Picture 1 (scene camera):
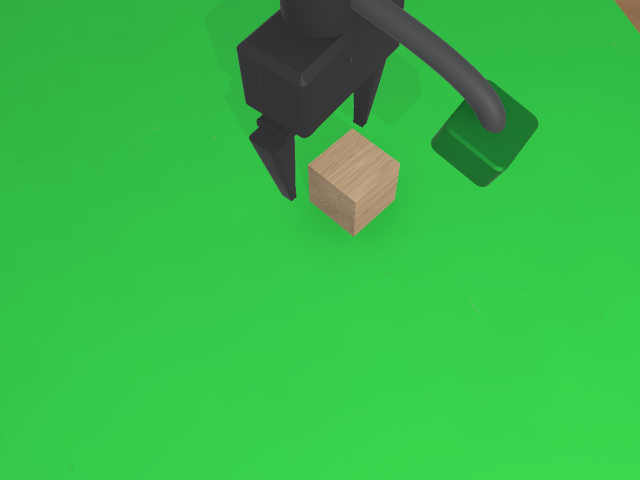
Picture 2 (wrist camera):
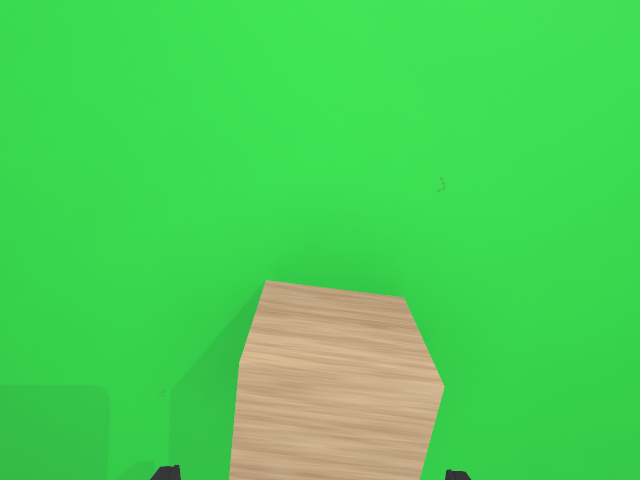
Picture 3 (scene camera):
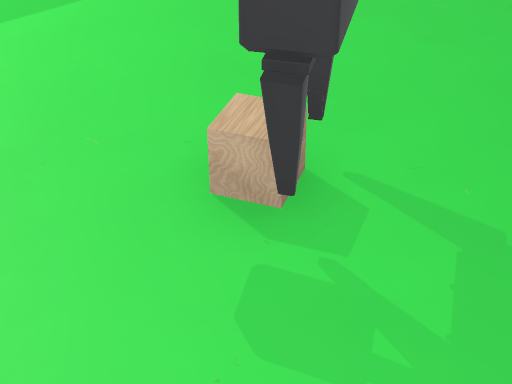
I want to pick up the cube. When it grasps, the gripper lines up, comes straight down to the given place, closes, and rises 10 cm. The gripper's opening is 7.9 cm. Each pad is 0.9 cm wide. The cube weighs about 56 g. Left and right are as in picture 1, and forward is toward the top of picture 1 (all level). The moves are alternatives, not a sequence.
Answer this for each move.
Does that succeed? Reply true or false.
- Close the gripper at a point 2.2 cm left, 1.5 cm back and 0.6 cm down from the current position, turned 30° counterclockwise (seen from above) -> false
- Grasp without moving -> false
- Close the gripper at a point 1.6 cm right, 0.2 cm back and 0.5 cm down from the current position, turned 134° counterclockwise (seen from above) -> false
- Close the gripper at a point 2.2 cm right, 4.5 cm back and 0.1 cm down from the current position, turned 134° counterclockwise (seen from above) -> false
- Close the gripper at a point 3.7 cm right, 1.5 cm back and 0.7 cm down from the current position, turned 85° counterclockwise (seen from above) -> true
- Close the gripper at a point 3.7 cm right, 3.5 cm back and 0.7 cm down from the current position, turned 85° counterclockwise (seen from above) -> false
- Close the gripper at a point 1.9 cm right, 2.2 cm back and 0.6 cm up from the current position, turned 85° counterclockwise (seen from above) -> true
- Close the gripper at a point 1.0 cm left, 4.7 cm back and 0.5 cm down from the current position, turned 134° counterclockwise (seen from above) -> false
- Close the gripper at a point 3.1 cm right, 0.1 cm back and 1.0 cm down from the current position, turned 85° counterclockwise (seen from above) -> true
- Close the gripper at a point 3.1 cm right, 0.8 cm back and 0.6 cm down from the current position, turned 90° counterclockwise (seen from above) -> true
